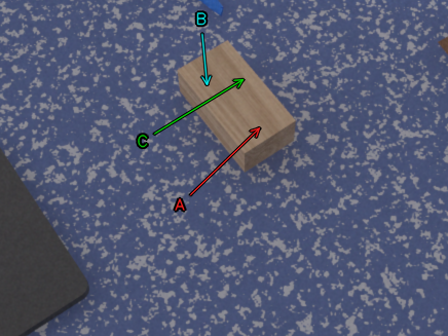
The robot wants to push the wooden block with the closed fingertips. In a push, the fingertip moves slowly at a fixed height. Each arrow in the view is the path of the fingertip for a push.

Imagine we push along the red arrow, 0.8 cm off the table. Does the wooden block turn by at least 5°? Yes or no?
Yes
